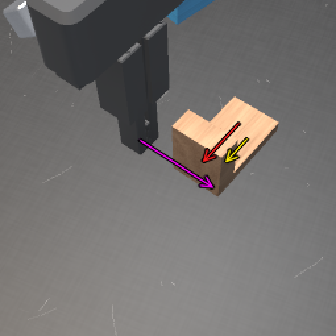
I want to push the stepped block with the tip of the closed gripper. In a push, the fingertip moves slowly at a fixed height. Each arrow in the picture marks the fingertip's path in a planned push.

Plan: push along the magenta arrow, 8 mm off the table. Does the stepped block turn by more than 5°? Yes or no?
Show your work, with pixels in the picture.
The push goes from (140, 140) to (212, 186).
In the picture, it goes mostly right.
The center of mass is at (215, 147). Projected to the push's height, it's at (215, 155).
The push's line passes below the center of mass.
Pushing right, below the center of mass, turns it counterclockwise.
Answer: Yes
